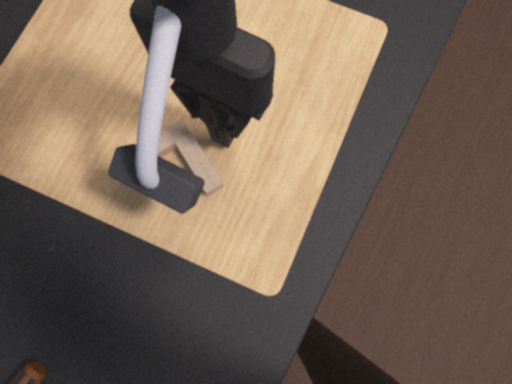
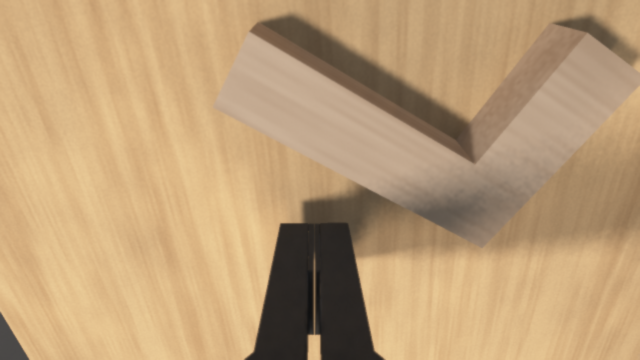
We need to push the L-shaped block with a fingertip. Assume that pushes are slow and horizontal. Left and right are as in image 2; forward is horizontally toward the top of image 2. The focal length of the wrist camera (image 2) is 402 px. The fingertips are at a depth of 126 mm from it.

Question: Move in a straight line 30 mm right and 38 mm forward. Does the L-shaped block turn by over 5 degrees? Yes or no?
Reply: No

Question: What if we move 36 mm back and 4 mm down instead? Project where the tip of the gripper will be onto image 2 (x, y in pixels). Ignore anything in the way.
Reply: [314, 326]

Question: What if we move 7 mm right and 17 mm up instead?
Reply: [337, 292]

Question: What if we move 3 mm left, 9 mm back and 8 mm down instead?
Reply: [306, 259]

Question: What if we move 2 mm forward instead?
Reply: [314, 250]
